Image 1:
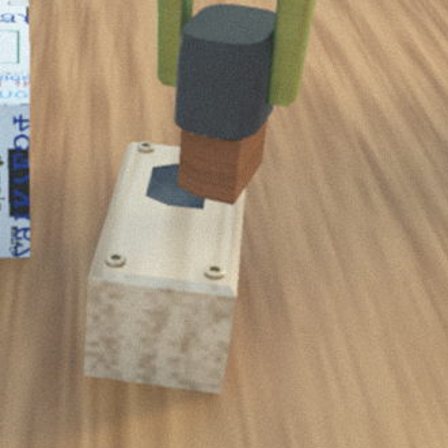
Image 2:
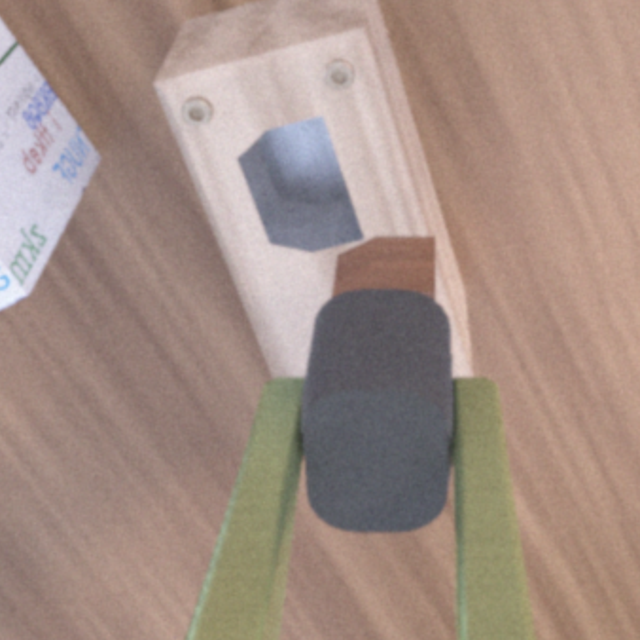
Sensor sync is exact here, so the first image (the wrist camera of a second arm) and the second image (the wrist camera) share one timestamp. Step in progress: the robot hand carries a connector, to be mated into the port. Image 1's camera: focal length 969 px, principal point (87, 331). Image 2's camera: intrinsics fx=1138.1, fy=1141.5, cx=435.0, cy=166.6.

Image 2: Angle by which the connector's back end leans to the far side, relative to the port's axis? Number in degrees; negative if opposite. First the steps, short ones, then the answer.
If it were straight, the connector would be seen about 33° from end-on
It's seen about 34° from end-on
Its back end leans 34 - 33 = 1° to the far side, so its tip points to the near side
Answer: 1

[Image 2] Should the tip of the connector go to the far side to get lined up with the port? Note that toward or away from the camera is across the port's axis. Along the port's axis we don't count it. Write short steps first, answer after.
Image 2: tip at (387, 298), port at (298, 190)
Image 1: tip at (218, 177), port at (177, 184)
Let g be the gap along the axis, d the offset away from image 2's camera, and s the offset to the right in image 2
s ≈ 15.2 mm
In image 2 it looks 14.3 mm out along the axis: 0.47 g + 0.88 d - 0.08 s = 14.3
In image 1 it looks 2.4 mm out along the axis: 0.88 g - 0.44 d - 0.19 s = 2.4
Solving: g = 11.7 mm, d = 11.4 mm
Answer: No

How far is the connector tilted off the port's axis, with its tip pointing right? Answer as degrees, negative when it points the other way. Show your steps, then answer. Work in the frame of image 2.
Tip at (387, 298)
30 mm back along its center line: (378, 425)
If it were straight, that would be at (386, 423)
The difference has a component of 6.8 px left
At about 7.59 px/mm, that's 6.8 / 7.59 = 0.9 mm
Its back end leans asin(0.9 / 30) = 2° that way, so its tip points right
Answer: 2

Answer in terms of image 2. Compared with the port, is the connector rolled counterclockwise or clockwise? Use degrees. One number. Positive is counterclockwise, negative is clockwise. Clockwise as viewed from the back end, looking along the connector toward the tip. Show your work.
Across its tip, its midline runs from (339, 298) to (435, 298)
Matched to the port, that would run from (341, 308) to (433, 287)
So it's rolled about 15° clockwise
Answer: -15

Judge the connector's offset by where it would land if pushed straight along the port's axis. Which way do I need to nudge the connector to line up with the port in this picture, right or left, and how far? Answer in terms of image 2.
Left, 15.2 mm

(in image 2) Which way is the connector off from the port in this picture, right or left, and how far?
Right, 15.2 mm
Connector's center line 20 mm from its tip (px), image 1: (225, 99)
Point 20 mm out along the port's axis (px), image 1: (185, 113)
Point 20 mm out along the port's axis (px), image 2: (288, 255)
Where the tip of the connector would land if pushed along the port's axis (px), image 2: (387, 258)
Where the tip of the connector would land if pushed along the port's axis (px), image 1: (212, 220)

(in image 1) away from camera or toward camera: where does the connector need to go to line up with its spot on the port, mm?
away from camera, 16.2 mm

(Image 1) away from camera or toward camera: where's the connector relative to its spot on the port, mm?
toward camera, 16.2 mm
